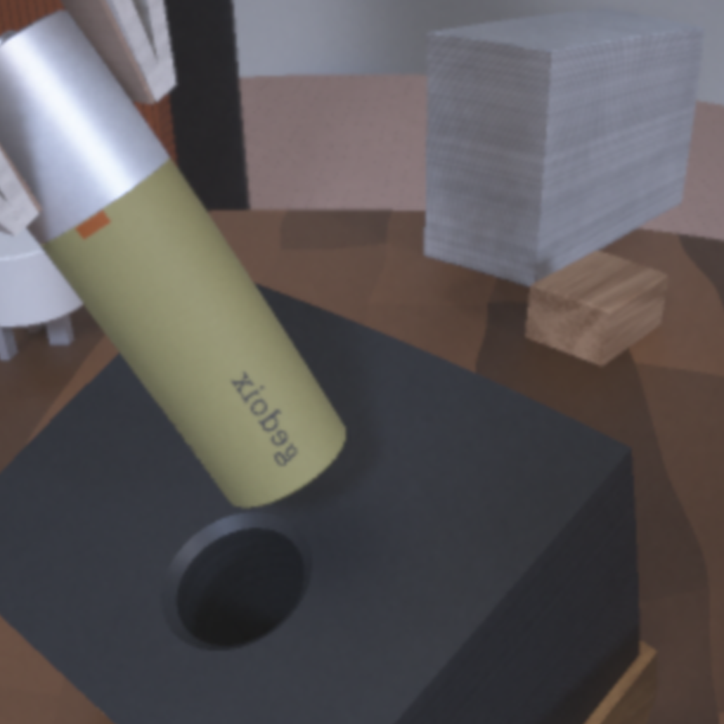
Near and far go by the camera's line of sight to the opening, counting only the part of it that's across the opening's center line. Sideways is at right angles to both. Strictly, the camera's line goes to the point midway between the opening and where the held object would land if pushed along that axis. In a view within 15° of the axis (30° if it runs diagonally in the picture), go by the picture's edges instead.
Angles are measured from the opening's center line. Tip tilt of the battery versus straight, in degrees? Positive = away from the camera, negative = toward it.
-21°

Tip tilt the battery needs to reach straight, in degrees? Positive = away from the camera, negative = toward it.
+21°

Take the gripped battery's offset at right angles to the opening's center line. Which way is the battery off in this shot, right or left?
It's off to the right.

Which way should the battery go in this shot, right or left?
It should go left.

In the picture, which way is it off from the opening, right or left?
right

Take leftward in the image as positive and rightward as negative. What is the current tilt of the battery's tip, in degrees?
-3°

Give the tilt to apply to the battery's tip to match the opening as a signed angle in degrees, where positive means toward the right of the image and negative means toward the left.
-3°

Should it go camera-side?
Yes.

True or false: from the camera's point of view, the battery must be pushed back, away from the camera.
False

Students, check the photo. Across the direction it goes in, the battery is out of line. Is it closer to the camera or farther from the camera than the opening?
Farther
